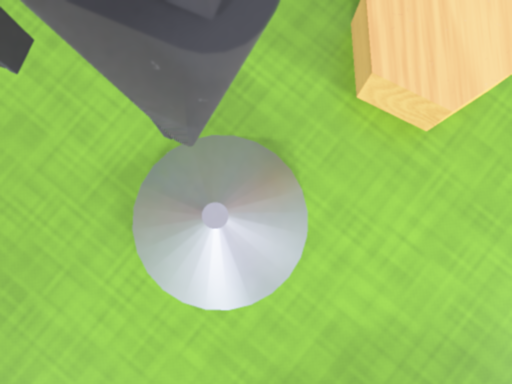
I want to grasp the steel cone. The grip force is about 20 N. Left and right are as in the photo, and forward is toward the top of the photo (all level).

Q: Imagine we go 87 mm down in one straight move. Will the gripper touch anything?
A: Yes
